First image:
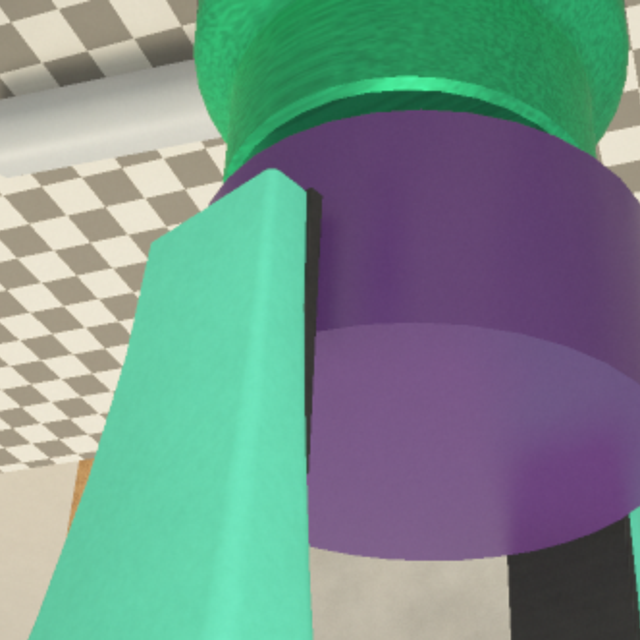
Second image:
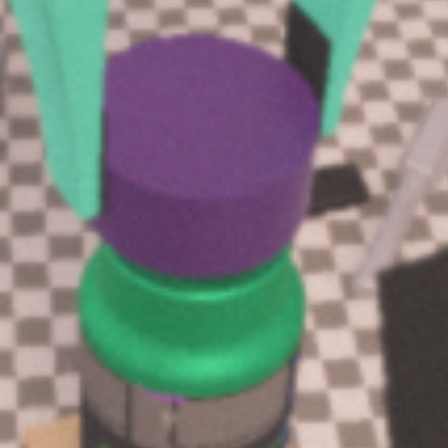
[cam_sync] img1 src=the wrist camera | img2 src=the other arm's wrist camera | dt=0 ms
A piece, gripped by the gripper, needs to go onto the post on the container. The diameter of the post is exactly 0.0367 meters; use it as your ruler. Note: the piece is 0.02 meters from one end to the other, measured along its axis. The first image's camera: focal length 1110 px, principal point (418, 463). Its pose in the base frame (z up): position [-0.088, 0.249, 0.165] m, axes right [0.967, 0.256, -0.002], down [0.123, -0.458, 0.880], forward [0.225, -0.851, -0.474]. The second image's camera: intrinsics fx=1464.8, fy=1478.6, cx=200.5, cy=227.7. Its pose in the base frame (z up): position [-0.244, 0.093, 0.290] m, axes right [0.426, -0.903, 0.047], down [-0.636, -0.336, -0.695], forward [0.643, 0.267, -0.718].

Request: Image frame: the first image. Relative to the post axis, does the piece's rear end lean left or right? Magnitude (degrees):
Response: Left, 1°
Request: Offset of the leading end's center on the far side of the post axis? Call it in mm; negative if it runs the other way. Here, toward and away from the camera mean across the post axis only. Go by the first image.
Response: -1.1
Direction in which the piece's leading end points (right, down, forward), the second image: [-0.06, 0.68, 0.73]
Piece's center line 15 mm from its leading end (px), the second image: (198, 132)
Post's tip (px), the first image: (410, 229)
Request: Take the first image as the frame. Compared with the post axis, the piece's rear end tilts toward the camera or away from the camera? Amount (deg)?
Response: Away, 1°
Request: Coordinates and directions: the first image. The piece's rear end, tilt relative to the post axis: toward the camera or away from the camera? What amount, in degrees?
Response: Away, 1°
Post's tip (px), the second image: (197, 223)
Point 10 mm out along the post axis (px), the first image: (410, 313)
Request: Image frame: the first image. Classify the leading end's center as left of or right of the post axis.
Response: Right
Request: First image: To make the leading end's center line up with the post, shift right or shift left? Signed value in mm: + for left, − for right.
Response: 1.5
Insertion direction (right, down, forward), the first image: [0.00, -0.88, 0.47]
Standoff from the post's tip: 6.5 mm
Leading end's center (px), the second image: (194, 191)
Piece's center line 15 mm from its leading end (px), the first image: (422, 415)
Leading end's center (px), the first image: (425, 276)
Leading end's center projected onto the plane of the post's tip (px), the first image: (425, 221)
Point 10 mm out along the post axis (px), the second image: (199, 184)
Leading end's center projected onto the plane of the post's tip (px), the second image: (192, 216)
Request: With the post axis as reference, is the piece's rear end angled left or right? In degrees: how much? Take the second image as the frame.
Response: Right, 1°
